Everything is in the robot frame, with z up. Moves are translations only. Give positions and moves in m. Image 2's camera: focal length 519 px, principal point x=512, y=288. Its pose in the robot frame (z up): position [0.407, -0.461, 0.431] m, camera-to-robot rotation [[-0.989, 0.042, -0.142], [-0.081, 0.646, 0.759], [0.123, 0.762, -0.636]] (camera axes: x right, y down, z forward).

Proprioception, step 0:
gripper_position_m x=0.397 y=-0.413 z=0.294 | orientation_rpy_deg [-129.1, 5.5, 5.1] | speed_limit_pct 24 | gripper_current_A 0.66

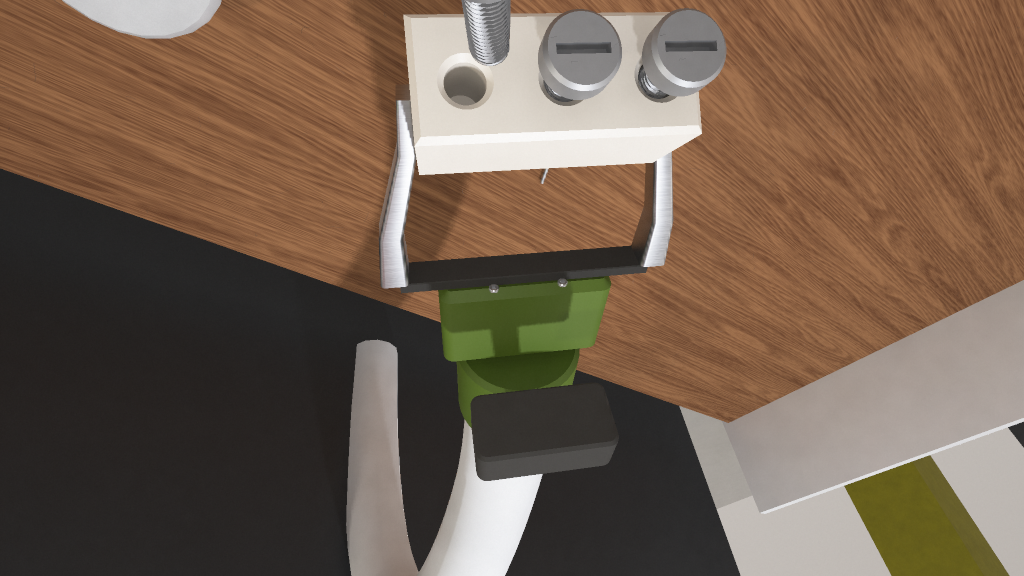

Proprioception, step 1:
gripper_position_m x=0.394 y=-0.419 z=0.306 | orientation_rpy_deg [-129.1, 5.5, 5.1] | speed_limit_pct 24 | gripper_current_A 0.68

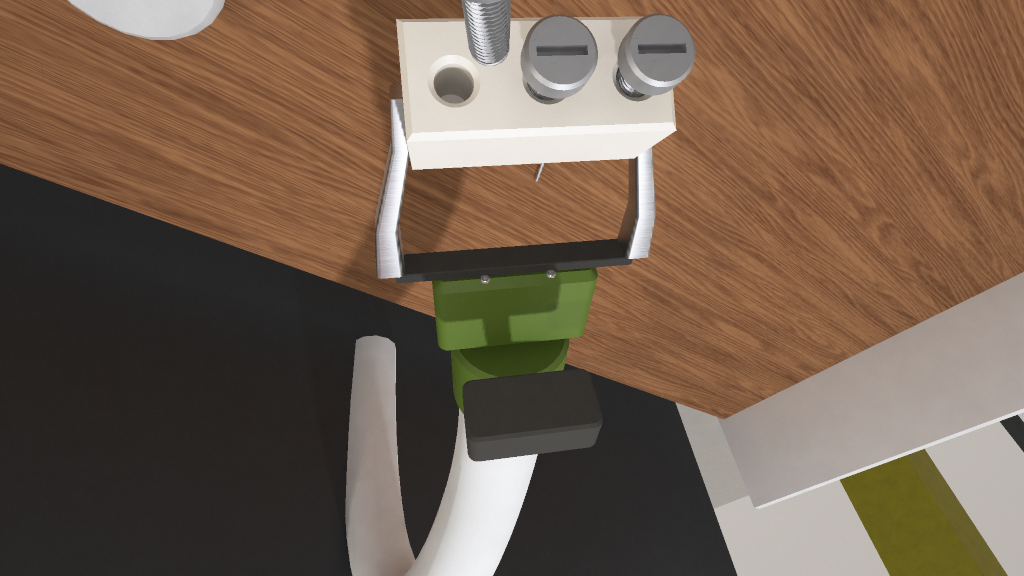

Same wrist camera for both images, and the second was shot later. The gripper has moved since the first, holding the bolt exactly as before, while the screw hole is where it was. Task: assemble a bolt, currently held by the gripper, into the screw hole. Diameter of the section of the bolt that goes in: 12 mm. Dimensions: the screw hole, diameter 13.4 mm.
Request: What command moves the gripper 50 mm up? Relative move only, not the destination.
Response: x=0.000 y=0.000 z=0.050
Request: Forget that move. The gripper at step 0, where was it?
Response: x=0.397 y=-0.413 z=0.294
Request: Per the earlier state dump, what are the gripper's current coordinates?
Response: x=0.394 y=-0.419 z=0.306
